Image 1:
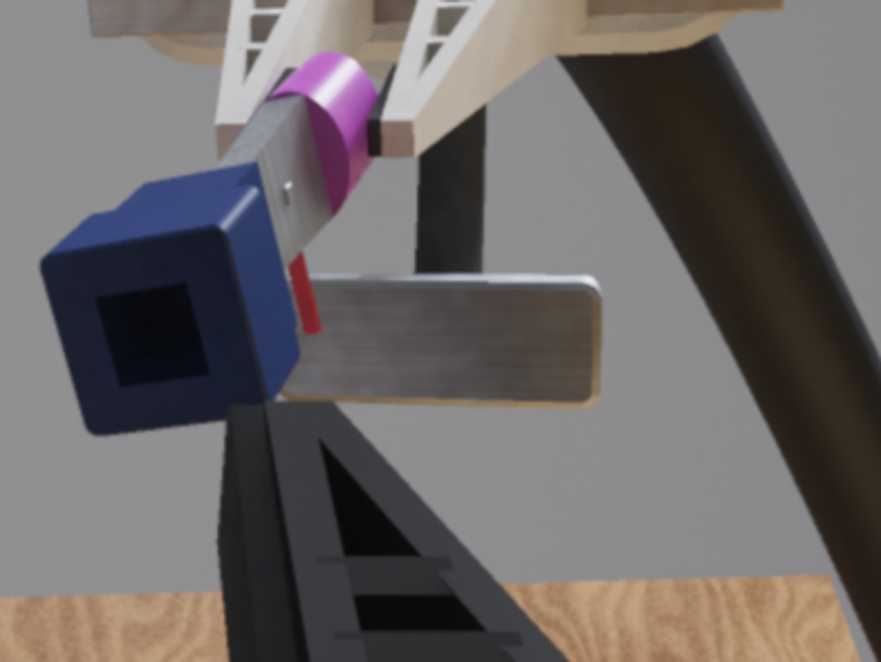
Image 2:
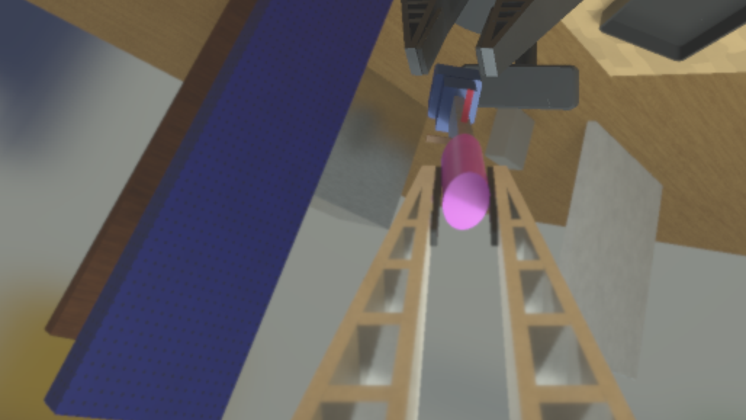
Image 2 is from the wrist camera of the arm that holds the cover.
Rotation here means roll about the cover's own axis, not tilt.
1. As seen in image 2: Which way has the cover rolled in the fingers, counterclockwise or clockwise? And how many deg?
clockwise, 10.9 degrees
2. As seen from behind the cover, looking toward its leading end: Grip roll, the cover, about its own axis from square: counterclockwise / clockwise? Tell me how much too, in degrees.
clockwise, 10.9 degrees
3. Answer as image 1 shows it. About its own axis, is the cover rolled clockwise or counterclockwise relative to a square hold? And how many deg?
counterclockwise, 10.9 degrees
